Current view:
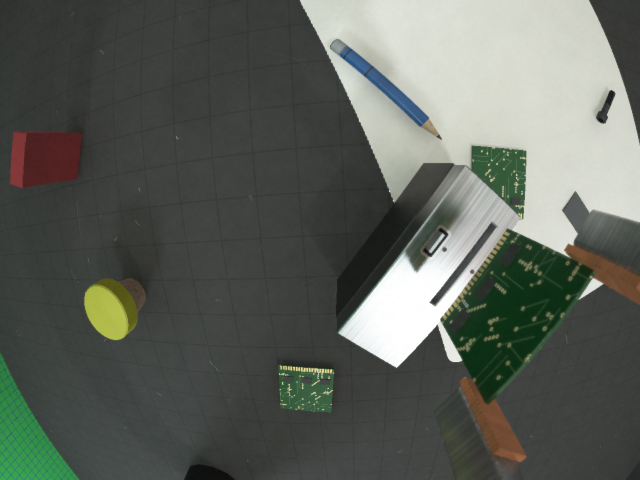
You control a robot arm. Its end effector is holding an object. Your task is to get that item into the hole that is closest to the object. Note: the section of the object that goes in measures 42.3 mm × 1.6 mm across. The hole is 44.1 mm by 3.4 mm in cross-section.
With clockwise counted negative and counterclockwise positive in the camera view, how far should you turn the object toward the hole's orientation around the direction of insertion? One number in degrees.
-2°

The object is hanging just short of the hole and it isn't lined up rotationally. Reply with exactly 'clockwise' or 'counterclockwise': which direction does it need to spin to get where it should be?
clockwise

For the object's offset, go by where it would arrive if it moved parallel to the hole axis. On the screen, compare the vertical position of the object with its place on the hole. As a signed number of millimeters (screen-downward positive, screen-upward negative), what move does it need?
+2.9 mm

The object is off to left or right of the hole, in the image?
Left

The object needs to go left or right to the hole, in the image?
Right
